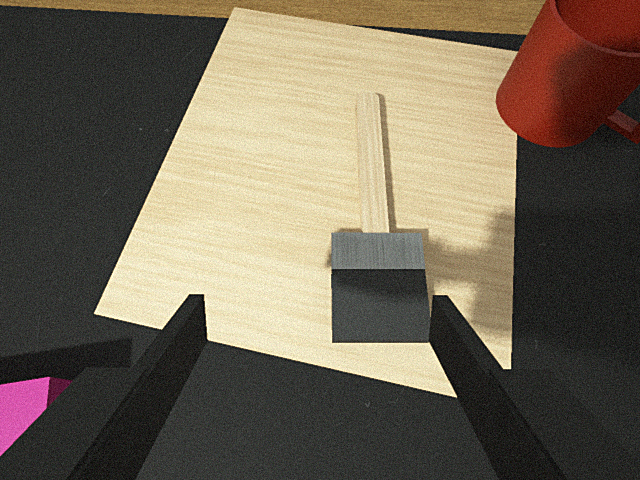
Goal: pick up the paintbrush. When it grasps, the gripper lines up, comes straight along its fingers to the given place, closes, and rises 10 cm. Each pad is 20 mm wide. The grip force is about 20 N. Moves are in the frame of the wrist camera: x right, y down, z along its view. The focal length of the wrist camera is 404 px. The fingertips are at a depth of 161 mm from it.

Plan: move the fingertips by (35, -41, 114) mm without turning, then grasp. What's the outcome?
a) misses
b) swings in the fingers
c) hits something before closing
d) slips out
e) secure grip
e

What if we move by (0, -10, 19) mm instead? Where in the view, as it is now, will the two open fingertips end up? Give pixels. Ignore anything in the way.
(218, 285) and (418, 286)

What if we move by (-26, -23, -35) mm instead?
(92, 262) and (378, 263)

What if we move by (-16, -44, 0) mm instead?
(166, 206) and (389, 207)

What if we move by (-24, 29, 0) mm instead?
(146, 389) and (369, 389)
